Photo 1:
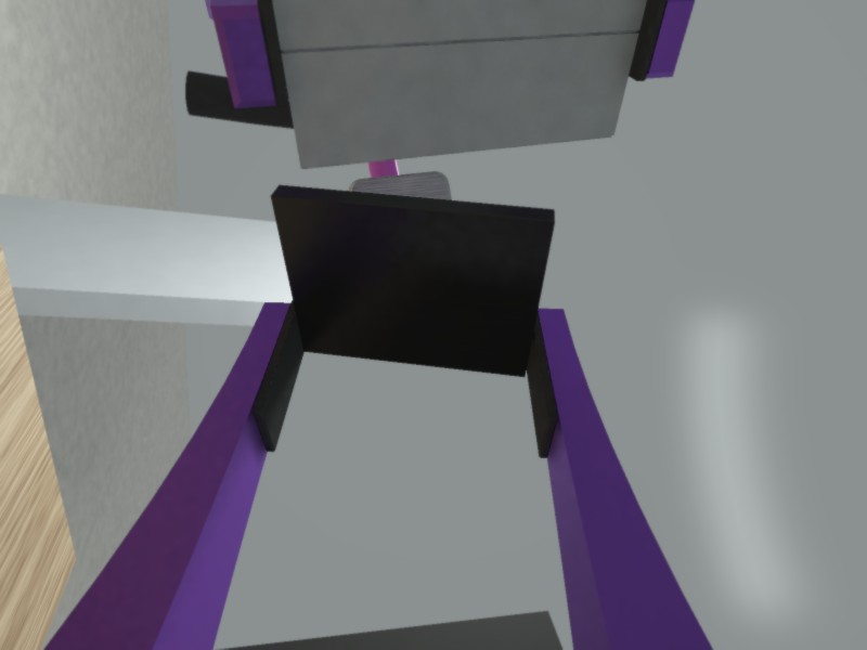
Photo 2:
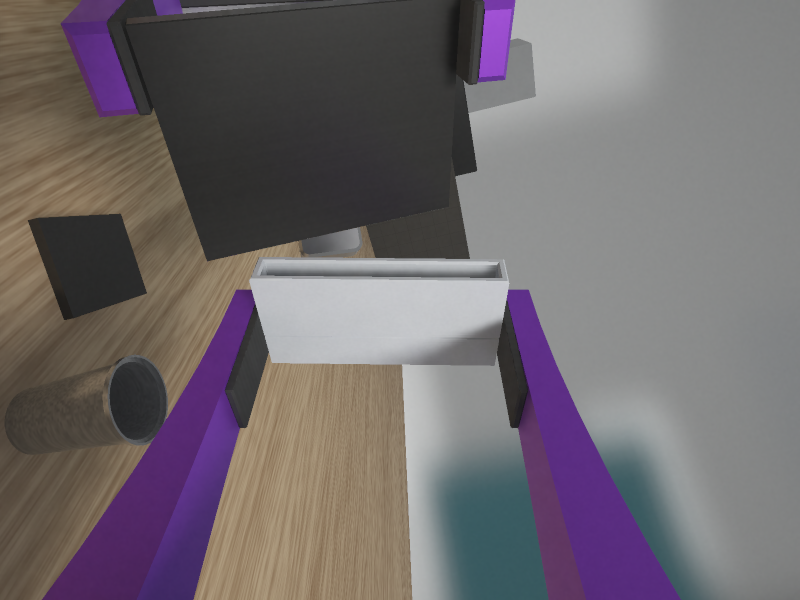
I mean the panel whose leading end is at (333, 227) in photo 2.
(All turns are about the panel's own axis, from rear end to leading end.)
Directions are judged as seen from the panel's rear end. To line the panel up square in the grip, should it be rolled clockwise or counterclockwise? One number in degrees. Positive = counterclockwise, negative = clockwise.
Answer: -7
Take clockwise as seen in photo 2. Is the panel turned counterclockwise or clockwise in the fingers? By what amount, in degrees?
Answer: counterclockwise, 7°
